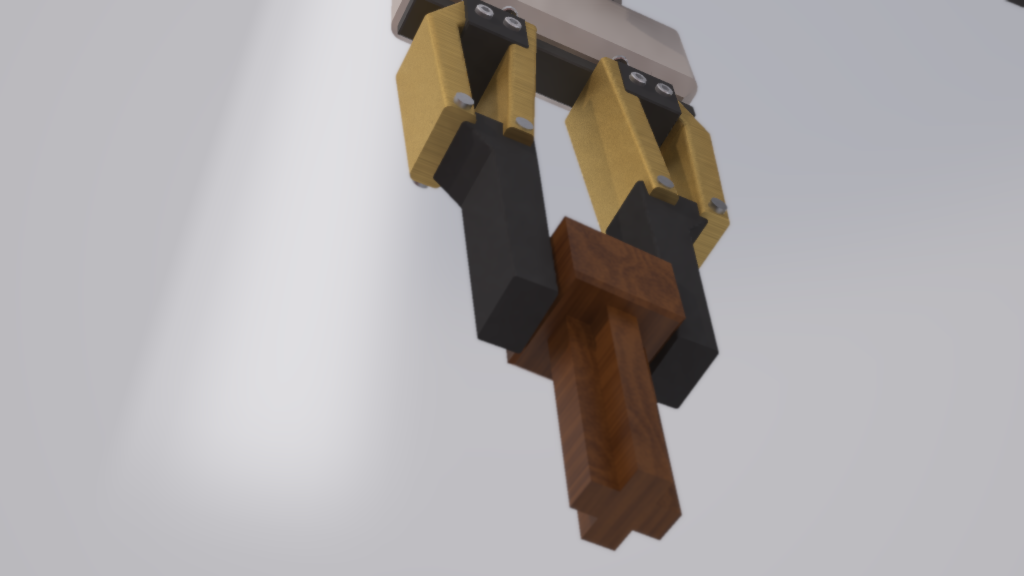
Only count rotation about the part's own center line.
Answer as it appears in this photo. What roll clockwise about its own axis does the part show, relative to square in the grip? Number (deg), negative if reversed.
3
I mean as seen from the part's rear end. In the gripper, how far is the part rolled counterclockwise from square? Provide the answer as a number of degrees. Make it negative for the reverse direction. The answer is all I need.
3
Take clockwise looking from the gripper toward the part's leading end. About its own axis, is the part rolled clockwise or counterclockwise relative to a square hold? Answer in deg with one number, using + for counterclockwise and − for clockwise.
3
